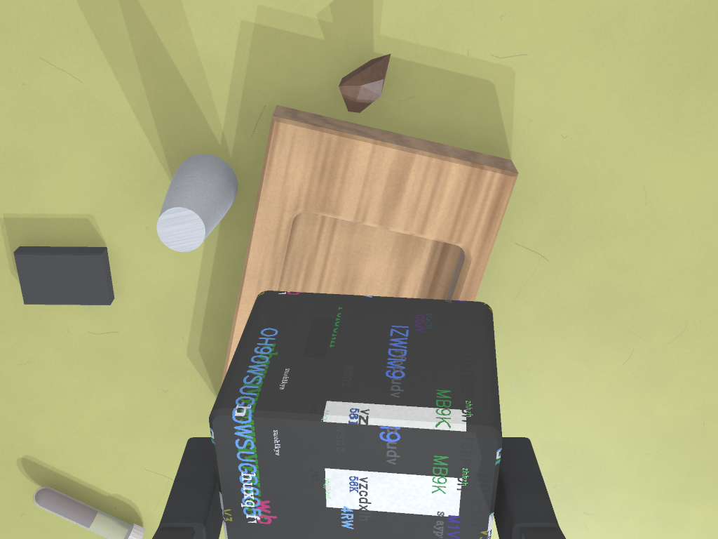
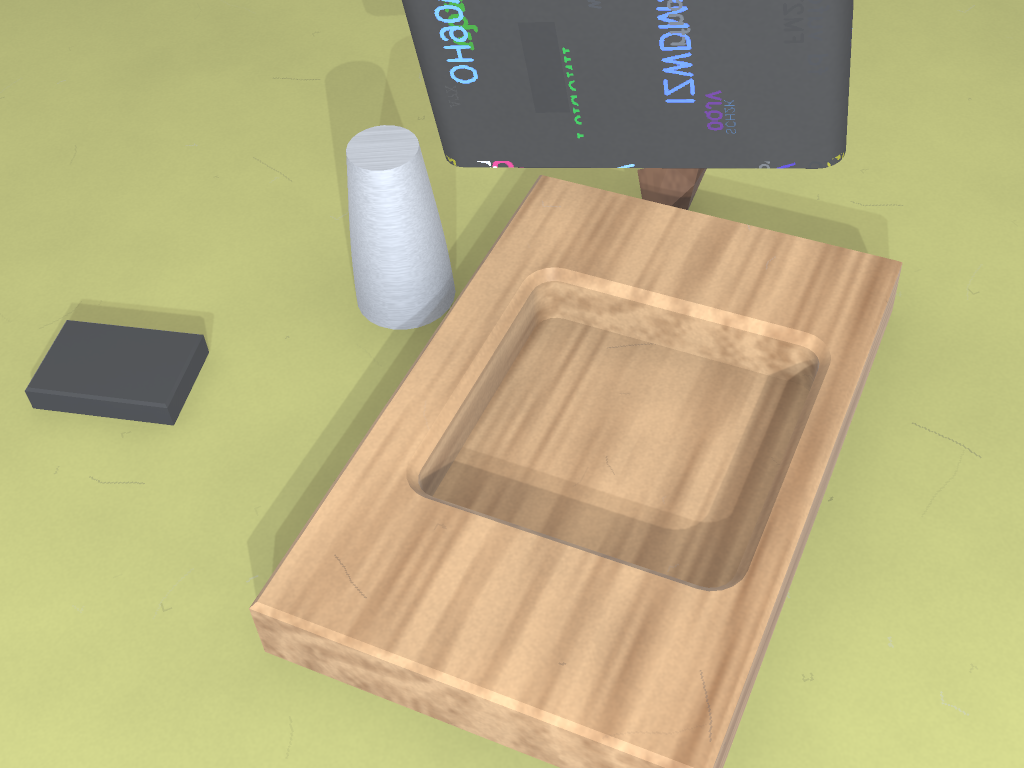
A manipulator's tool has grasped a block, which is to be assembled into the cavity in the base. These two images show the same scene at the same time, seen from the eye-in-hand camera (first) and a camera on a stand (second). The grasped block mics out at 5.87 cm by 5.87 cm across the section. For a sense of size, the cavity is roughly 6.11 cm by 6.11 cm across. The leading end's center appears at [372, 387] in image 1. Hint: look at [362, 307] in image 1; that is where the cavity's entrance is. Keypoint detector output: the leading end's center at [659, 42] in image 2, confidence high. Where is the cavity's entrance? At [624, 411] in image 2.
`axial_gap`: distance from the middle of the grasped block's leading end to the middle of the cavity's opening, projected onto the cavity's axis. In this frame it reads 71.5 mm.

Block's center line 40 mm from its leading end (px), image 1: [356, 503]
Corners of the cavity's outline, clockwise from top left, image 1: [294, 211], [469, 250], [422, 394], [262, 361]
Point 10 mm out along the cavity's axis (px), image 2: [624, 375]
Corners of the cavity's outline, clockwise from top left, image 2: [541, 269], [826, 345], [727, 588], [407, 482]
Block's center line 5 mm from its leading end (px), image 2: [656, 16]
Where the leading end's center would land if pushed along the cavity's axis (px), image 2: [650, 355]
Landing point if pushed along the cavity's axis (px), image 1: [371, 269]

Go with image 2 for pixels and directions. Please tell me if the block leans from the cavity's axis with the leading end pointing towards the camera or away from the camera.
Away

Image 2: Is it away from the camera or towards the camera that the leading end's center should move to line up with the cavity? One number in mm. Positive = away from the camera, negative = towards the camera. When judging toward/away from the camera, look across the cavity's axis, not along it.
-15

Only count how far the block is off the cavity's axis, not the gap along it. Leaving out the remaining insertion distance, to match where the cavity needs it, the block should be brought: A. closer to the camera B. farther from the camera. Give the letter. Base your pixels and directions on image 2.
A

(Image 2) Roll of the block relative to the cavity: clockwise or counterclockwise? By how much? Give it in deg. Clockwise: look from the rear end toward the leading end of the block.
Counterclockwise, 13°

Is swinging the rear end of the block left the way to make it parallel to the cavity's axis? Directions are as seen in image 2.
No

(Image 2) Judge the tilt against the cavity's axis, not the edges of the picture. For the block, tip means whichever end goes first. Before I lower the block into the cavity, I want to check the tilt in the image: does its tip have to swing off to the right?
No
